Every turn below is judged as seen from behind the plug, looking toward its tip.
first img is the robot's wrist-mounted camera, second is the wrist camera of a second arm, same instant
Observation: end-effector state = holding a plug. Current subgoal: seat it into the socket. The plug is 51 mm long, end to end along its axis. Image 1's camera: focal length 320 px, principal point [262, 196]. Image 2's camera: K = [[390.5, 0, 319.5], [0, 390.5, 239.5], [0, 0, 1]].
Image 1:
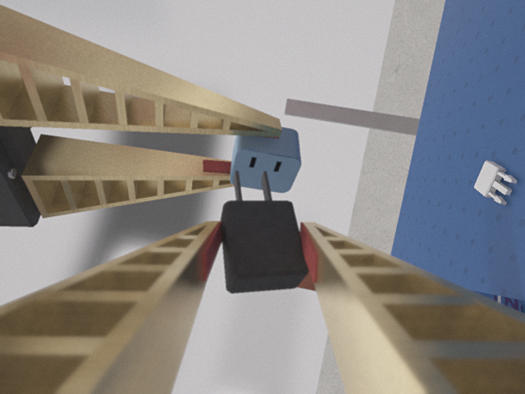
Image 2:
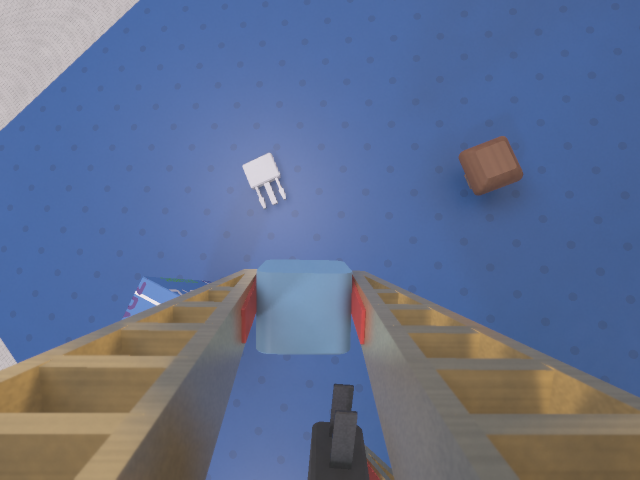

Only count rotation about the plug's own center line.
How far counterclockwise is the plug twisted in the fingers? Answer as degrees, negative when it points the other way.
-11
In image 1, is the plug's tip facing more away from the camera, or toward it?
Away
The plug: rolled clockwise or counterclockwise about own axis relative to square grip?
Clockwise
